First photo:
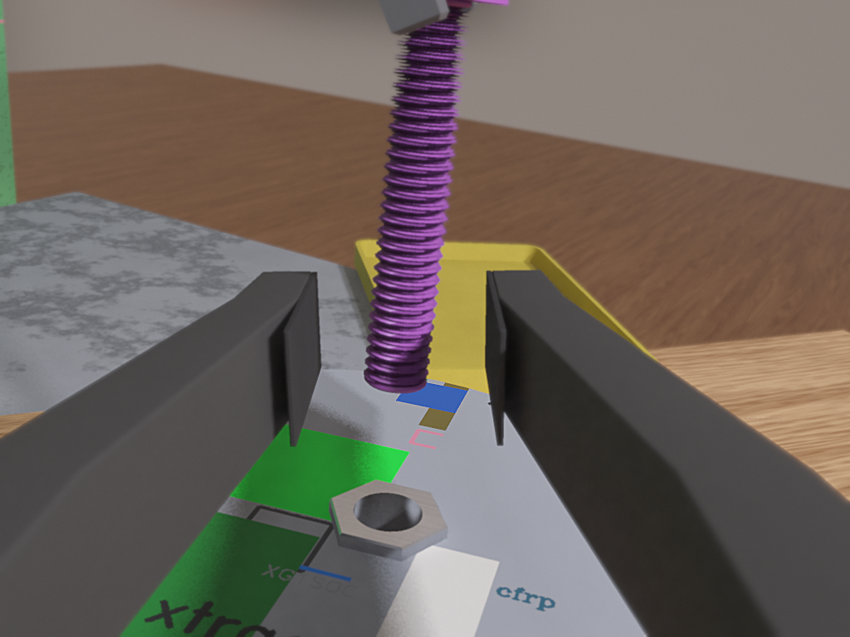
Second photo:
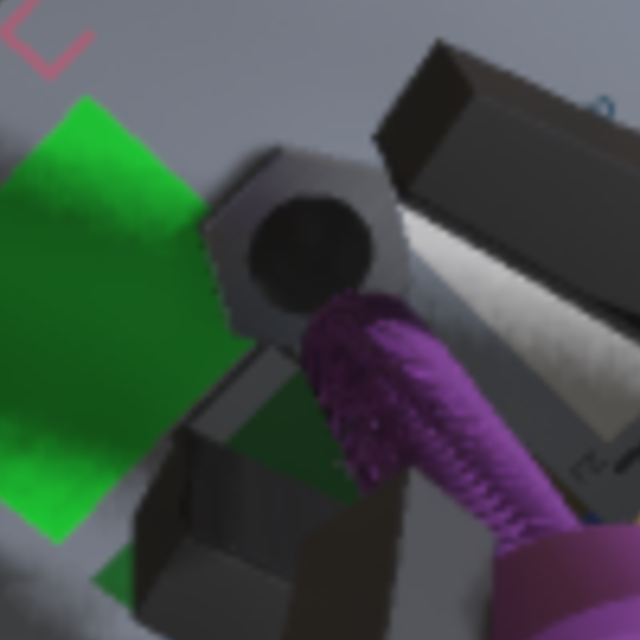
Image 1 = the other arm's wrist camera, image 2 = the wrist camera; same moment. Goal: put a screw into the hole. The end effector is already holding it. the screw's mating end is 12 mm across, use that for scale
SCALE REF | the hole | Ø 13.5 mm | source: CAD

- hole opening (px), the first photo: (388, 511)
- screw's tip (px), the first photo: (395, 381)
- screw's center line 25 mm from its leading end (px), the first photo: (409, 249)
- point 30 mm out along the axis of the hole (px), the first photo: (401, 371)
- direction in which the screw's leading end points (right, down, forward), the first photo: [-0.11, 0.94, 0.32]
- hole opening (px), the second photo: (311, 255)
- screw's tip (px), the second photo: (363, 349)
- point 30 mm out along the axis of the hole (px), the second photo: (373, 348)
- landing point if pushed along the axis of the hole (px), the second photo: (307, 263)
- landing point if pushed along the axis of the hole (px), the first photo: (383, 511)
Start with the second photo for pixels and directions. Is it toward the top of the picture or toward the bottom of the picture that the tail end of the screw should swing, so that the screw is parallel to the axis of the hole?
down
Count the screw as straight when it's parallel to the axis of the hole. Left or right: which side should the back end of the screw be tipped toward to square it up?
Right
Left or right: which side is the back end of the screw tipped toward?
Left
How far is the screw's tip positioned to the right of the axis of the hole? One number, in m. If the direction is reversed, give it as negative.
-0.0004
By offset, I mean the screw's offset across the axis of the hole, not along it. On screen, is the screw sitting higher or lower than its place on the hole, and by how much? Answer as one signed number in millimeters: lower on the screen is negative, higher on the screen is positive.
-0.8 mm
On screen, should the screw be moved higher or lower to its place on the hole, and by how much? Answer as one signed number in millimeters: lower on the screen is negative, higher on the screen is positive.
+0.8 mm
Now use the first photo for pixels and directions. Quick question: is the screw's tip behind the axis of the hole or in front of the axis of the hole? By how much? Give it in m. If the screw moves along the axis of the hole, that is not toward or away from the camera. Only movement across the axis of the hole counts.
in front, 0.0001 m
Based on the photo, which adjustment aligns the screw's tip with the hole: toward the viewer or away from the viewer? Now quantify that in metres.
away, 0.0001 m
